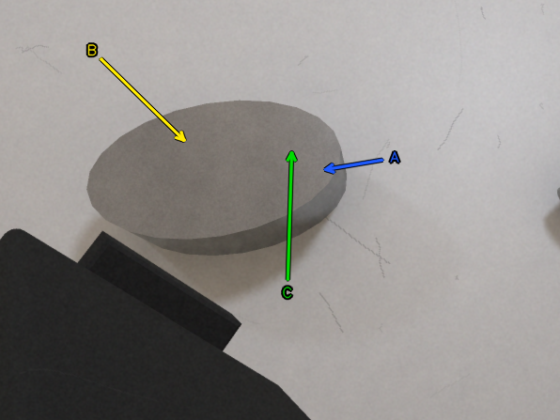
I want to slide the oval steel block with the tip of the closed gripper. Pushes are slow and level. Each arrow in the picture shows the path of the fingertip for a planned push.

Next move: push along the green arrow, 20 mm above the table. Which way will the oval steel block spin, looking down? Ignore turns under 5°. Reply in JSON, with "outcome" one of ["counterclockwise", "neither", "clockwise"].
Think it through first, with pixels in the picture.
The push goes from (287, 279) to (291, 152).
In the picture, it goes mostly up.
The center of mass is at (226, 181).
The push's line passes right of the center of mass.
Pushing up, right of the center of mass, turns it counterclockwise.
Answer: {"outcome": "counterclockwise"}
